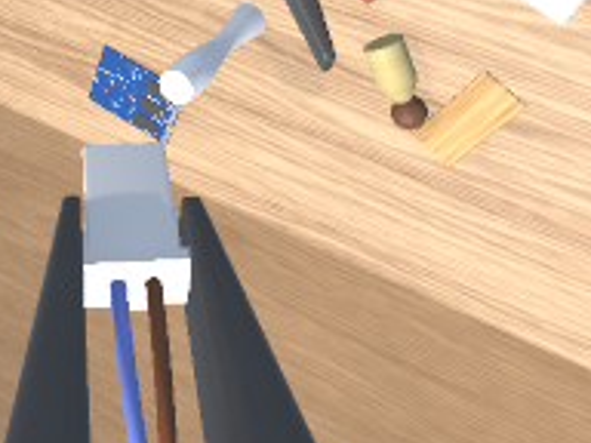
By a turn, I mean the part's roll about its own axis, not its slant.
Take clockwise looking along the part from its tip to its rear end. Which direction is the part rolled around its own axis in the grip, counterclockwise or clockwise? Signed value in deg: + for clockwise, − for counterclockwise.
5
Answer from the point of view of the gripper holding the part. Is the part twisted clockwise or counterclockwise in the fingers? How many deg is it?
5° counterclockwise
